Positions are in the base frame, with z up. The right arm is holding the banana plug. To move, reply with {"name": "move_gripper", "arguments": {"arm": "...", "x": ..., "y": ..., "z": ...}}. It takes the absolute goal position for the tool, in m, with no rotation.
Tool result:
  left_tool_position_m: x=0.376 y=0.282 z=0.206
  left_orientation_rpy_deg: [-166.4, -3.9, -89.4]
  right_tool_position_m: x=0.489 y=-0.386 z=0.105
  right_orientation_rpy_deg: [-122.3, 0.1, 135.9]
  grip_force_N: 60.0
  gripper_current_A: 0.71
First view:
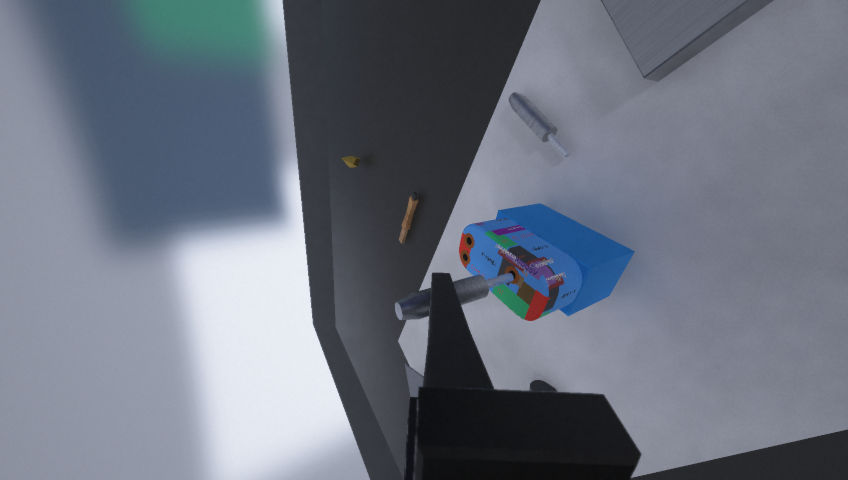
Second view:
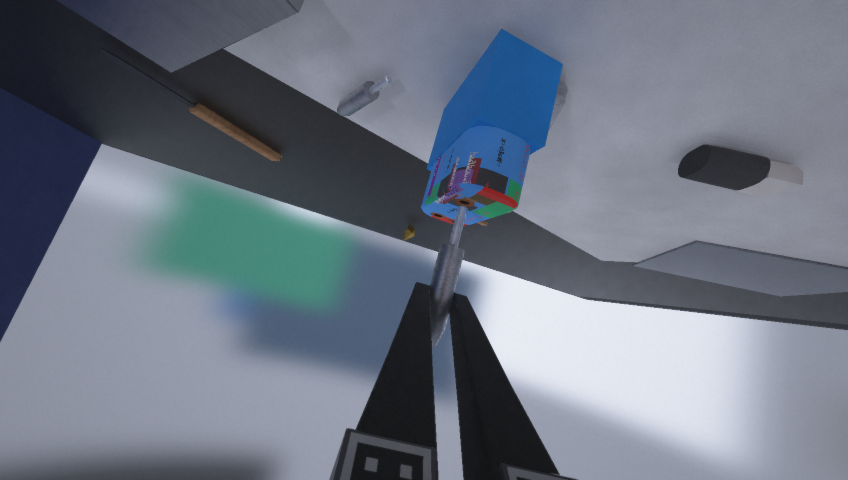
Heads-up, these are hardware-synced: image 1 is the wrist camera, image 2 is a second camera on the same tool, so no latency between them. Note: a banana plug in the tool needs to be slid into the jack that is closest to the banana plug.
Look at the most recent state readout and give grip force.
60.0 N

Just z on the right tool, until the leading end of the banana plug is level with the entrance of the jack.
{"name": "move_gripper", "arguments": {"arm": "right", "x": 0.489, "y": -0.386, "z": 0.103}}
